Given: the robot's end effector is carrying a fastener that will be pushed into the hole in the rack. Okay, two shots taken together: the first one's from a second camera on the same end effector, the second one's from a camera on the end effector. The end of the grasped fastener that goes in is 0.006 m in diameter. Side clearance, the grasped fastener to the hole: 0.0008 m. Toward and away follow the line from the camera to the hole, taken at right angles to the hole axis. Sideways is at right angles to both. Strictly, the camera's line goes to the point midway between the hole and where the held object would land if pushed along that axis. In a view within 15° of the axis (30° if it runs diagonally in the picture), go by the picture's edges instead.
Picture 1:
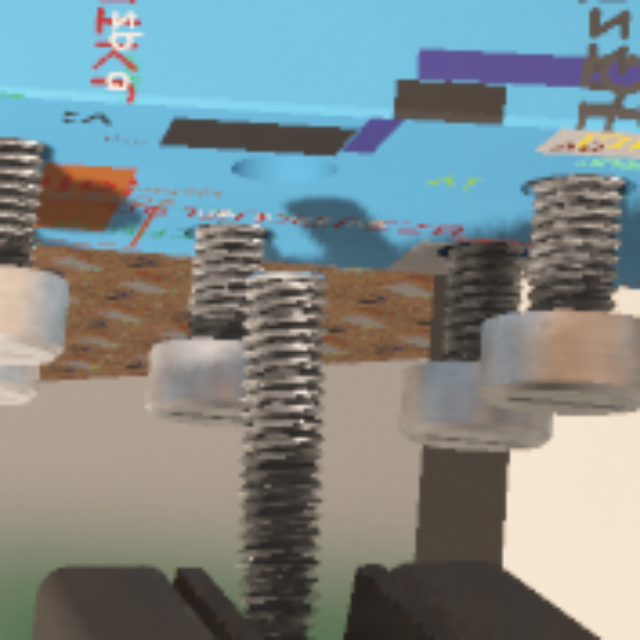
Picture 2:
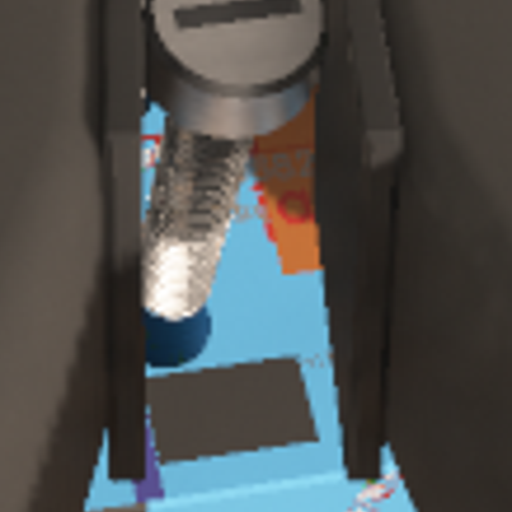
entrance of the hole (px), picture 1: (283, 169)
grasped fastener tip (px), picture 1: (285, 278)
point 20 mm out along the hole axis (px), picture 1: (263, 424)
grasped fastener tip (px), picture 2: (171, 283)
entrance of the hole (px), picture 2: (162, 322)
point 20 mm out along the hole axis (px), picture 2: (204, 212)
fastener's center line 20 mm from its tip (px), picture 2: (200, 164)
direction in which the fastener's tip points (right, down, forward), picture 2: [-0.06, 0.55, 0.83]
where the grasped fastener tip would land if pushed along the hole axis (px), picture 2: (154, 328)
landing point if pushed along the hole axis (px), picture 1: (294, 168)
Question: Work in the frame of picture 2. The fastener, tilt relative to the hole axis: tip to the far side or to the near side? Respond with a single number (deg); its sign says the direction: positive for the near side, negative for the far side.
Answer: -1
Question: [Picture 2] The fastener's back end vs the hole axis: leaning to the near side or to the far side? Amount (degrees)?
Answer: near side, 1°
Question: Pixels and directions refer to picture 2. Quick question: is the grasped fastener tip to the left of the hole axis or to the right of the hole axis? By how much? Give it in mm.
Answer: left, 0.4 mm
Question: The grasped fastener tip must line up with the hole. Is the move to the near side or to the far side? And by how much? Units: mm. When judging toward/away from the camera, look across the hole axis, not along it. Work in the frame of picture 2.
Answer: far side, 0.7 mm
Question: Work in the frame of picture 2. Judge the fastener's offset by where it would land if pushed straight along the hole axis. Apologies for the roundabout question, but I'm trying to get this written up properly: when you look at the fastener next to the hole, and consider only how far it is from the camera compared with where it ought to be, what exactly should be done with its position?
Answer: Move it farther from the camera
